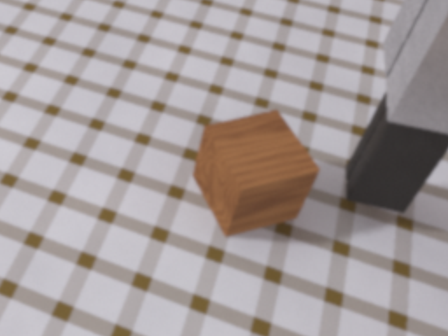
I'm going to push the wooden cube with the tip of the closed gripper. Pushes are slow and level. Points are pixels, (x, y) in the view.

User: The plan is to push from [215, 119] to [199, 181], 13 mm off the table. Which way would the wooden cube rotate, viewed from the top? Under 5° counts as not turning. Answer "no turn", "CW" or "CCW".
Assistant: CCW
